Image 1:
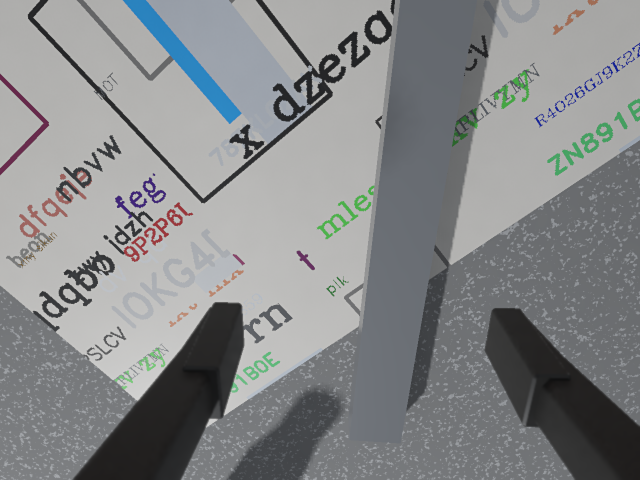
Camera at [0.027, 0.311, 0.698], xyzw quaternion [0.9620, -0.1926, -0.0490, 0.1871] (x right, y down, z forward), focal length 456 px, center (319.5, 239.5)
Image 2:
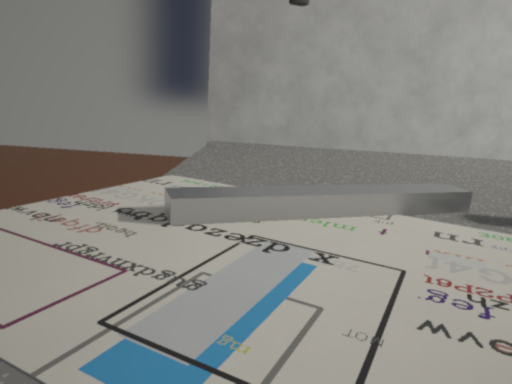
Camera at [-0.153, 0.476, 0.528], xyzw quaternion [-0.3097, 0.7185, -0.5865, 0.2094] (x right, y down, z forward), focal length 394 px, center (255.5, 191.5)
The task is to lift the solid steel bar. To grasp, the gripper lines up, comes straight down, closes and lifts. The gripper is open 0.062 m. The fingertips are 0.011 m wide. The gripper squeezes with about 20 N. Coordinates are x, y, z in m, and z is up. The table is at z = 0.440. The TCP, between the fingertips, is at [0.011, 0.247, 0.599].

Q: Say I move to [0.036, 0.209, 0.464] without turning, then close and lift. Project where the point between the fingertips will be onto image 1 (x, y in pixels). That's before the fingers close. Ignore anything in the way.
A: [416, 231]

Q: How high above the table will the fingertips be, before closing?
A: 0.024 m

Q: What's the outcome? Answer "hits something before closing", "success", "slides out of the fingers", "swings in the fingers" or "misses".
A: misses

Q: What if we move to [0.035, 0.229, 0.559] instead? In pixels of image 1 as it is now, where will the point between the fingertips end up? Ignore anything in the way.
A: [441, 282]

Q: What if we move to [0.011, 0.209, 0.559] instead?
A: [394, 348]
